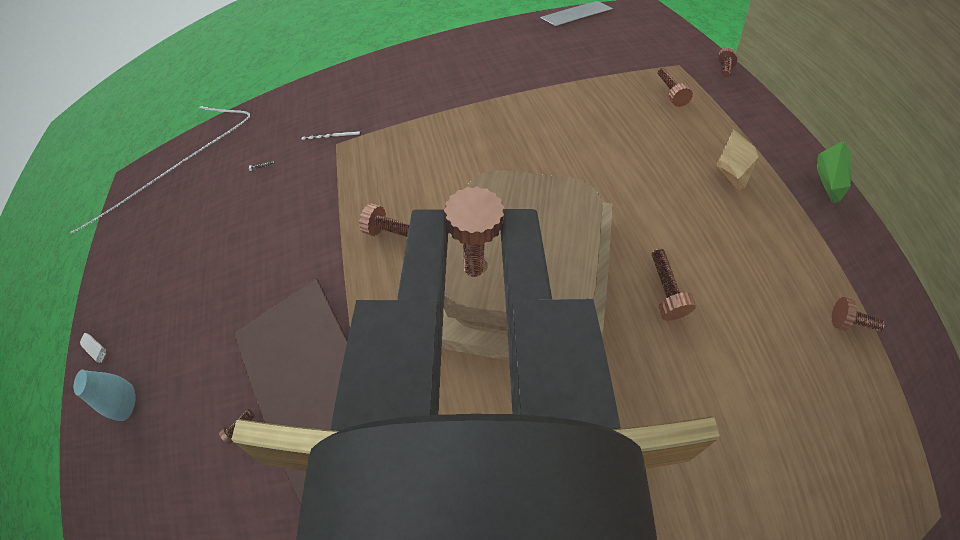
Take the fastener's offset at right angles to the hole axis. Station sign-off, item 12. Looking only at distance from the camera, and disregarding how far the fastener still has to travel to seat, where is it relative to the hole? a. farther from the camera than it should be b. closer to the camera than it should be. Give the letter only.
b
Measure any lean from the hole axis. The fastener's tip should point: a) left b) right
b
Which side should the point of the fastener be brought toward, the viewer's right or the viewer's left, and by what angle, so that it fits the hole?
The viewer's right, 7°
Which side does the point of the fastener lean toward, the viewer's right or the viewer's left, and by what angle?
The viewer's left, 7°
